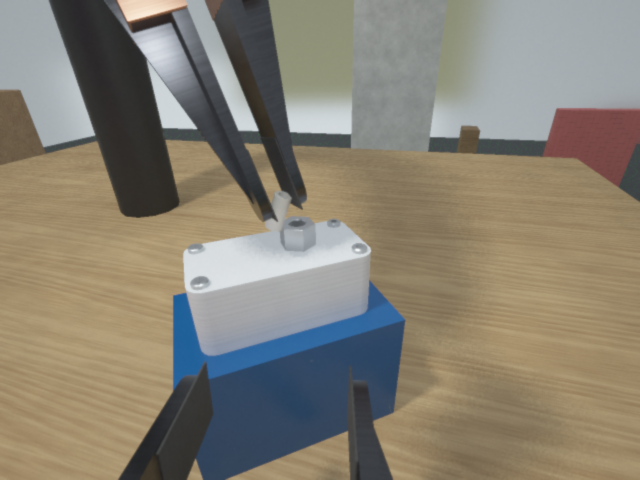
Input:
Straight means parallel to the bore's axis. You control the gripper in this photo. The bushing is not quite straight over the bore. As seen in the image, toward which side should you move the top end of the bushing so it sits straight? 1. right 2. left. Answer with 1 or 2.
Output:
2

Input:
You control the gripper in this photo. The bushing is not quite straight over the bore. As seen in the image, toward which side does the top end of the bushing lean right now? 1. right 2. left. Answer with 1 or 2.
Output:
1

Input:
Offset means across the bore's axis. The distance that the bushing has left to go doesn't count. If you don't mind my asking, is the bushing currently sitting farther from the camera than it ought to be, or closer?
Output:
closer

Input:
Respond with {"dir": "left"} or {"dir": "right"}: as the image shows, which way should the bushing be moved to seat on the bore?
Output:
{"dir": "right"}

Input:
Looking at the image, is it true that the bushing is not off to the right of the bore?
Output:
Yes
